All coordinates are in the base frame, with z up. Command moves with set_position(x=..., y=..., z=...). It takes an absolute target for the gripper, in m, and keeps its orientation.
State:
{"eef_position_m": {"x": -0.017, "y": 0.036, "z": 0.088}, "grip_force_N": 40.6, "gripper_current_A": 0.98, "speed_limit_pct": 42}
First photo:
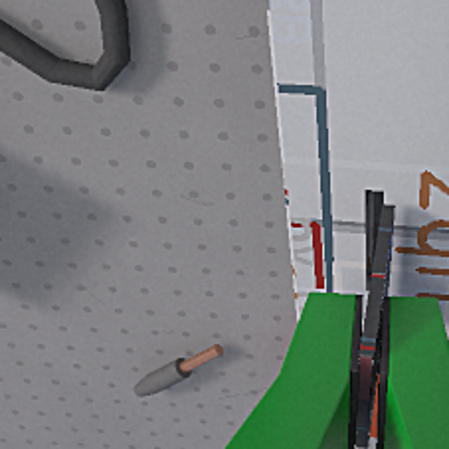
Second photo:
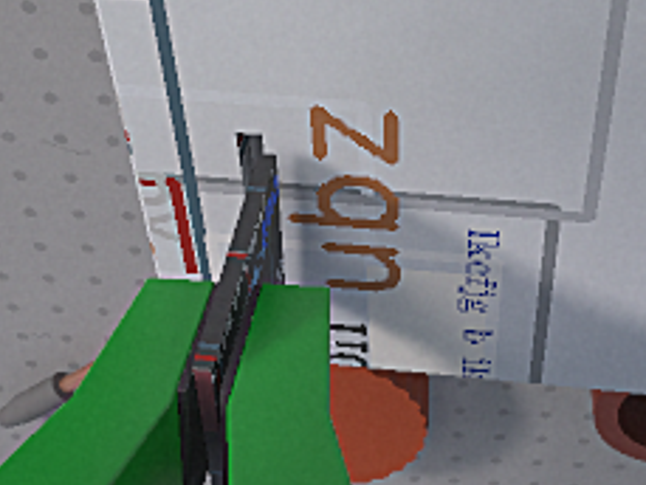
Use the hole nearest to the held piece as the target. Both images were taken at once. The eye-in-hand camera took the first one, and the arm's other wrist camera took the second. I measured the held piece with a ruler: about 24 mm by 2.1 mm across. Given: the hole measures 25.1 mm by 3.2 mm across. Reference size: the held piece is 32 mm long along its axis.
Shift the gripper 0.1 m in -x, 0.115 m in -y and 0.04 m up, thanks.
set_position(x=-0.117, y=-0.079, z=0.128)

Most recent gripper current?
0.98 A
